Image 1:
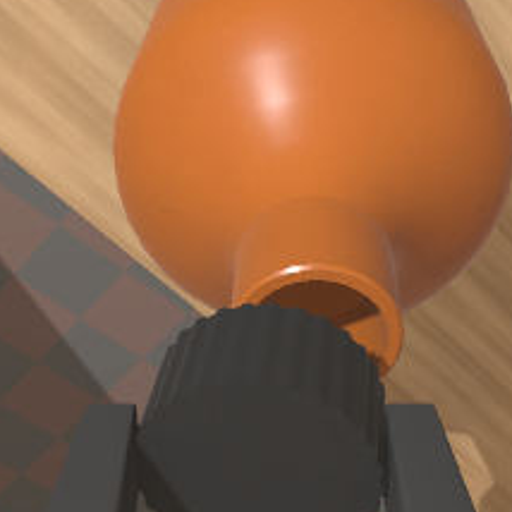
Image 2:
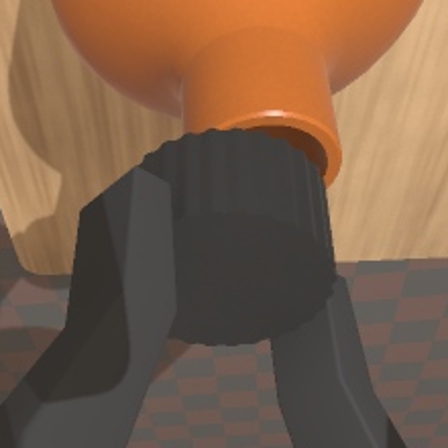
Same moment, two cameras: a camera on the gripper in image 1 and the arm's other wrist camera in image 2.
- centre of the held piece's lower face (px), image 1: (270, 396)
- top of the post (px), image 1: (315, 339)
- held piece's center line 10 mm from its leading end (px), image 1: (260, 452)
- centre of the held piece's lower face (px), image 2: (222, 207)
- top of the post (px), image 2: (262, 171)
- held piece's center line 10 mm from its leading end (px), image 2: (223, 262)
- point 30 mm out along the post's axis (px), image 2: (282, 350)
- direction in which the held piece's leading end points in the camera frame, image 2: [0.05, -0.82, 0.56]
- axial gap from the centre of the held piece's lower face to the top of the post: 8 mm
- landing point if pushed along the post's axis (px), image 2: (218, 166)
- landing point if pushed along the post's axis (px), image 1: (272, 357)
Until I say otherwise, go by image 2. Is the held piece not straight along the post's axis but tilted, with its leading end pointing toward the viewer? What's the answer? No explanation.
no
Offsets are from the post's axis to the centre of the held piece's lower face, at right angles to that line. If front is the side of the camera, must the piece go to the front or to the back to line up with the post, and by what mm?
To the back, 2 mm.
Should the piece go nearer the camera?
No
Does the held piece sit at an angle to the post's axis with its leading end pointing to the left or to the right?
right
